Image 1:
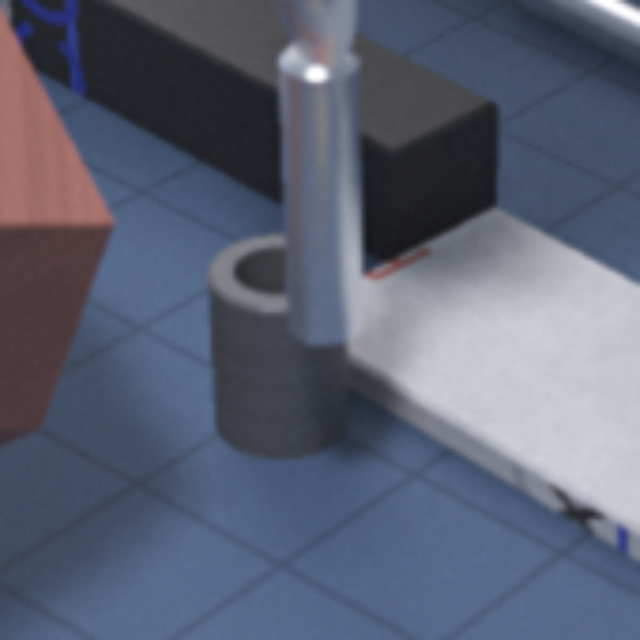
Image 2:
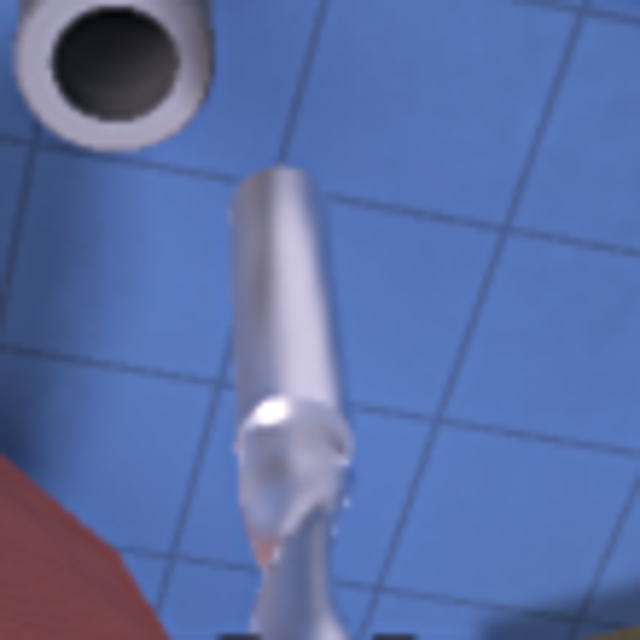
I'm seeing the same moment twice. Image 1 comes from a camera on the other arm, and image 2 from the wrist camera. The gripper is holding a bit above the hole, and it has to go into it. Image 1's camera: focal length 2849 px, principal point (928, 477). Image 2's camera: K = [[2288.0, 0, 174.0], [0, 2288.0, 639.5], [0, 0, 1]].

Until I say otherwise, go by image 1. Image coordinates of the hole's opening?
(277, 270)

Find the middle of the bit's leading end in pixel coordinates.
(325, 331)

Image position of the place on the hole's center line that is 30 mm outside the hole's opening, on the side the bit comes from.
(269, 4)

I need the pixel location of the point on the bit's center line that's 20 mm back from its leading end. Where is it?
(321, 149)

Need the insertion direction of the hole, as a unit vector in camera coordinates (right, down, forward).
[-0.11, 0.79, 0.60]

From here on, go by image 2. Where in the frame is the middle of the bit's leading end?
(278, 207)

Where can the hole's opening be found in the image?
(114, 64)

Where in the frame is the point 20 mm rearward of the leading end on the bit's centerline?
(289, 364)

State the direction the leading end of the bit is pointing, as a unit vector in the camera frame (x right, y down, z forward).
[0.00, -0.64, 0.77]

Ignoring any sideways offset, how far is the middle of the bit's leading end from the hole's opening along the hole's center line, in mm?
2 mm

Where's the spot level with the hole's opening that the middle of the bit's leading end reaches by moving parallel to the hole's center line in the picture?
(276, 189)

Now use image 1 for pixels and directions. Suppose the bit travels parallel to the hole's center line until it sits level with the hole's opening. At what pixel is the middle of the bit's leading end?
(325, 351)

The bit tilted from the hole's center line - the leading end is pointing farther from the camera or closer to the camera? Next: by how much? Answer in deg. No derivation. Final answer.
2 degrees closer

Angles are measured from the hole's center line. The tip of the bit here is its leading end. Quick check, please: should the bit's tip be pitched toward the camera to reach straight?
No

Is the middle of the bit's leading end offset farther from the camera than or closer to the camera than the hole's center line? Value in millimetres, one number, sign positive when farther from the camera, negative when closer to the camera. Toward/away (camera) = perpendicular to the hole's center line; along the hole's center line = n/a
-14

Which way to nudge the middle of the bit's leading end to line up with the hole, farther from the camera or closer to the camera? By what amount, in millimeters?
14 mm farther
